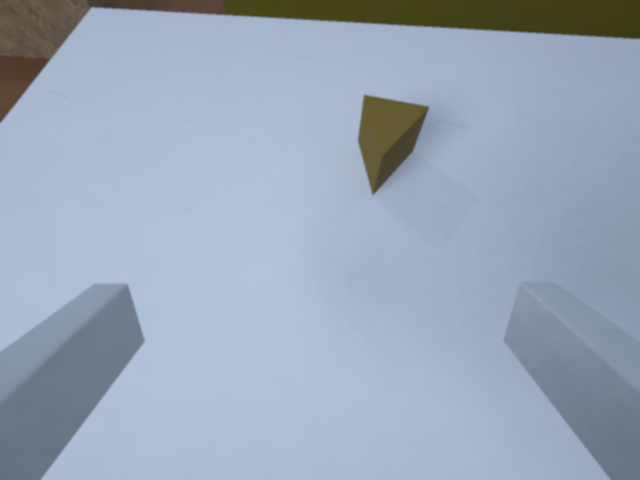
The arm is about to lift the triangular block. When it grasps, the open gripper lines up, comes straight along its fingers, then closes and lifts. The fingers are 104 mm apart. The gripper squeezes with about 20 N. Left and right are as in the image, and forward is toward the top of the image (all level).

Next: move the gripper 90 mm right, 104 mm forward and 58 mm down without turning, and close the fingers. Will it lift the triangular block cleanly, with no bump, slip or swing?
No.
